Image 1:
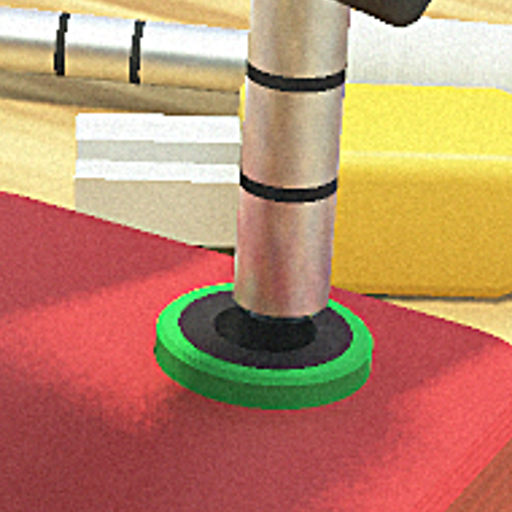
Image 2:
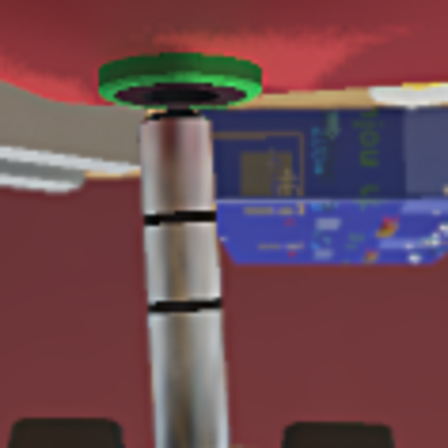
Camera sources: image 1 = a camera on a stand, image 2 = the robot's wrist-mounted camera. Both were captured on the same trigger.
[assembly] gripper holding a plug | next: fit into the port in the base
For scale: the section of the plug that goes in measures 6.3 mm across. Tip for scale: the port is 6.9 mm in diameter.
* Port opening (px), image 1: (265, 328)
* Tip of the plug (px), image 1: (279, 309)
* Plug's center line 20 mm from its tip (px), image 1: (299, 22)
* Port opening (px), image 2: (181, 95)
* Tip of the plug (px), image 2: (174, 113)
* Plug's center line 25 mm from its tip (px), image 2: (190, 399)
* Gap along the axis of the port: 2 mm
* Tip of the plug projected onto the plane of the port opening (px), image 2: (174, 97)
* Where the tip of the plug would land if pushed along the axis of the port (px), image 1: (277, 329)

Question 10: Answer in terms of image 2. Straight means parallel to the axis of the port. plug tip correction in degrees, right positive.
2

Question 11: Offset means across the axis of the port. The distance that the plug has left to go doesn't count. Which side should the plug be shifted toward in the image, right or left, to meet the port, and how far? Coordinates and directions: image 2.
Right, 1 mm

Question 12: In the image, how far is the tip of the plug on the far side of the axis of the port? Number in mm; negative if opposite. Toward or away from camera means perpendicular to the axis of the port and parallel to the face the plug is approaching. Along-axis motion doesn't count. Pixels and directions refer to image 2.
1

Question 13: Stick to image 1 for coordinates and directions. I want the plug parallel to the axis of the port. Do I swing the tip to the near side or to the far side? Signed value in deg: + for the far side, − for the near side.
2
